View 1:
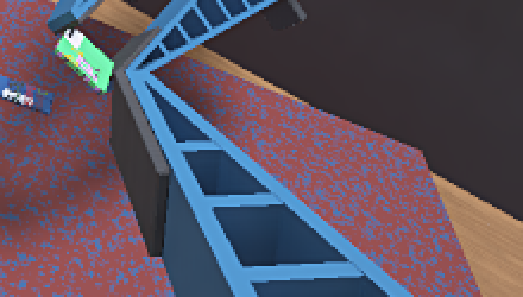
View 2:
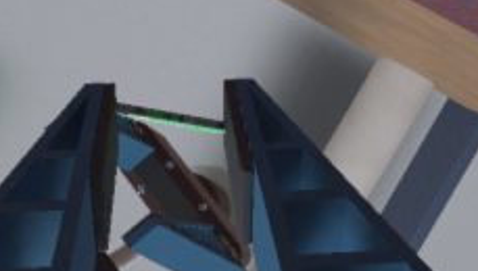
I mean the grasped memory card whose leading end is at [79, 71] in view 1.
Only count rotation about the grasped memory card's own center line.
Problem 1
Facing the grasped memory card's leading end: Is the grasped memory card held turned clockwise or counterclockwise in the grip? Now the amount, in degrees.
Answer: Counterclockwise, 12°

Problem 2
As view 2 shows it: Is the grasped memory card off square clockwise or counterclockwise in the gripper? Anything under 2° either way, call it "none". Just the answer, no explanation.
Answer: Clockwise

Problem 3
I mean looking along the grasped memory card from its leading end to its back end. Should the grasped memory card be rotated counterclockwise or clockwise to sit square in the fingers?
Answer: Clockwise

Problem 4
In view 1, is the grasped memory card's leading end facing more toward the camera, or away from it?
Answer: Toward
